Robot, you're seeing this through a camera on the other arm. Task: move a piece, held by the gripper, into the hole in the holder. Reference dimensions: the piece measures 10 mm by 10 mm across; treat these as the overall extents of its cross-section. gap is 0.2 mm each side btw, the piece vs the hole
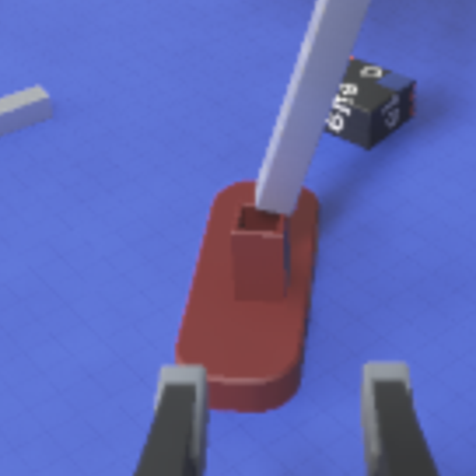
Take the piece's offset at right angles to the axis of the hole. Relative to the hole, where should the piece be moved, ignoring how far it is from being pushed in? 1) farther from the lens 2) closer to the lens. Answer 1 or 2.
2
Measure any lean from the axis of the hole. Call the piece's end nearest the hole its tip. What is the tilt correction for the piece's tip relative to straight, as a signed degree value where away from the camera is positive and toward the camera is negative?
-8.4°
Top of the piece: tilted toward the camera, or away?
Toward
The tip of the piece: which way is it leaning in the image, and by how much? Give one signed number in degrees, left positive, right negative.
15.5°
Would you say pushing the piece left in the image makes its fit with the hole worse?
No
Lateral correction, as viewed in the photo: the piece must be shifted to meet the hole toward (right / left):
Left
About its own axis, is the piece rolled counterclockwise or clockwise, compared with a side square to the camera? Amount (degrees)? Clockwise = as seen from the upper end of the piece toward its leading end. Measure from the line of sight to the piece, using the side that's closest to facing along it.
Can't tell exactly from this view: somewhere between 0.0° and 35.0° counterclockwise. A closer look or another angle would help.
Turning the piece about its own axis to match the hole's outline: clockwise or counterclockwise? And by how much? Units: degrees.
Can't tell exactly from this view: somewhere between 15.0° clockwise and 20.0° counterclockwise. A closer look or another angle would help.
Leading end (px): (274, 198)
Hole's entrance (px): (260, 217)
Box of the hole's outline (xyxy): [237, 205, 281, 230]
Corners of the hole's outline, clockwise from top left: (243, 205), (281, 206), (277, 230), (237, 228)
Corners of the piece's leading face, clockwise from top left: (256, 181), (293, 189), (292, 215), (254, 208)
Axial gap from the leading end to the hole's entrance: 3.6 mm
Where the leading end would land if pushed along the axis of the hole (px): (274, 209)
